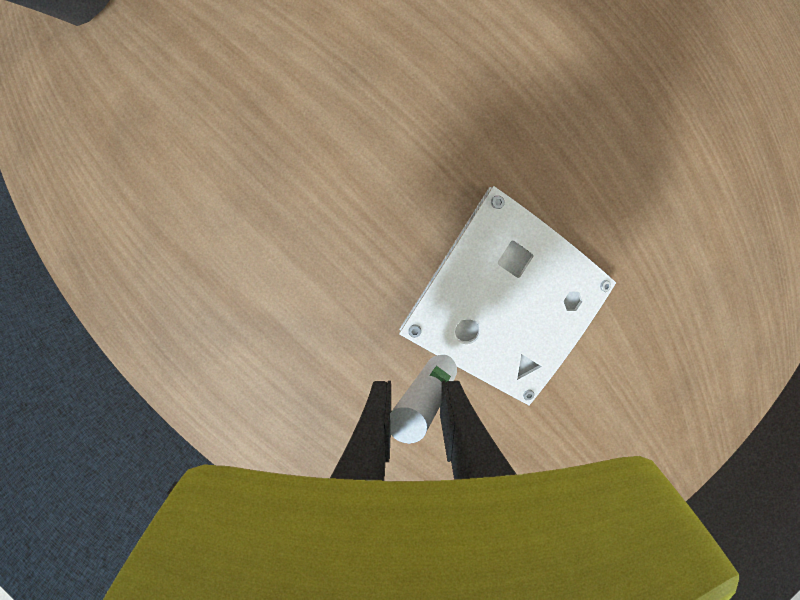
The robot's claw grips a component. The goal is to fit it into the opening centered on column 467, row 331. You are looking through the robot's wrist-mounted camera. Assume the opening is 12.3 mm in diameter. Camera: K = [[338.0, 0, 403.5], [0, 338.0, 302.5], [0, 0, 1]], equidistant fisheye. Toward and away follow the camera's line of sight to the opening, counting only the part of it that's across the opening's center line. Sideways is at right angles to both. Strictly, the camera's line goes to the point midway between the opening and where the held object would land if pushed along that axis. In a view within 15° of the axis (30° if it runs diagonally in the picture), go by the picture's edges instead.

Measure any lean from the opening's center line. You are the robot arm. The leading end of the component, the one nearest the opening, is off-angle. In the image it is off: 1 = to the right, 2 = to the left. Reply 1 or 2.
1
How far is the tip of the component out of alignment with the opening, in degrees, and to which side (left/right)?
20 degrees, right
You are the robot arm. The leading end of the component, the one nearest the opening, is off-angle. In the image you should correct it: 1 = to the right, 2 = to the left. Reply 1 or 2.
2
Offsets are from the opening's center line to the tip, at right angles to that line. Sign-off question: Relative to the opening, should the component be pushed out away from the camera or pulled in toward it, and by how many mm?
In toward the camera, 6 mm
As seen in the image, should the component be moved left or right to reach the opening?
Right
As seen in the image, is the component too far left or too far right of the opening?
Too far left
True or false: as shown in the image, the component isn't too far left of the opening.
False
